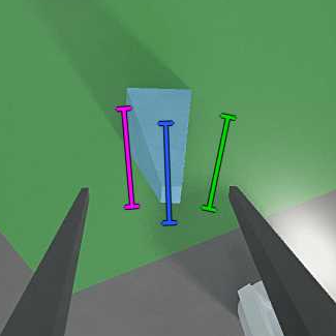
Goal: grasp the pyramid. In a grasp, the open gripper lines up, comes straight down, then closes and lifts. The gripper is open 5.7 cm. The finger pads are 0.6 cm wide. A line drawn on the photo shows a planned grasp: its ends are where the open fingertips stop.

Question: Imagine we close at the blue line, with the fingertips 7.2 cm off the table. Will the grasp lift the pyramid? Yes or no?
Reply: Yes
